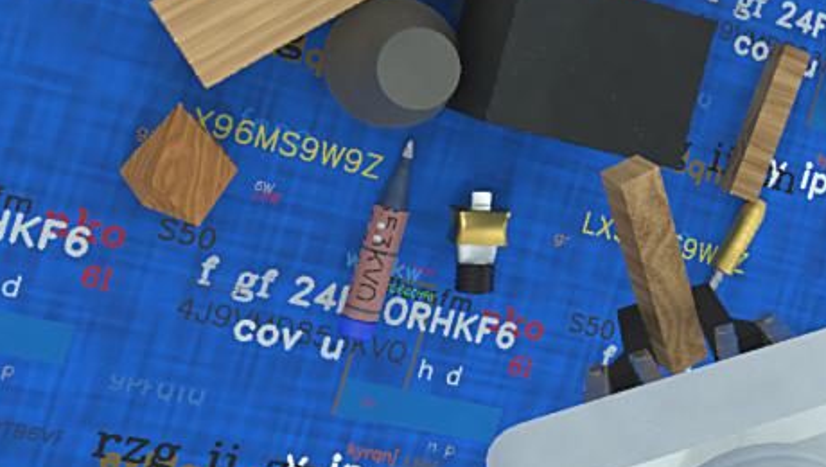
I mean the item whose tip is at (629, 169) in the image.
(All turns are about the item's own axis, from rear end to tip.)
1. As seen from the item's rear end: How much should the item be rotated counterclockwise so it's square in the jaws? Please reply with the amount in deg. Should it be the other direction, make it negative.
+20.1

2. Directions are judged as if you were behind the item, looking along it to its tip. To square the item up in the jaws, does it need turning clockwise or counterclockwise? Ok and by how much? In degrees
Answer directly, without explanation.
Counterclockwise, 20.1°

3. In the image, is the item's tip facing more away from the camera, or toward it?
Toward

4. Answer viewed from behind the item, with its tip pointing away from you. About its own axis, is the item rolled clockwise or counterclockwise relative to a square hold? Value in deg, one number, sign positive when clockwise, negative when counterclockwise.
+20.1

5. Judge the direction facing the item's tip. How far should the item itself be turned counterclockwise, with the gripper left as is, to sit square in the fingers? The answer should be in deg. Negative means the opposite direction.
-20.1
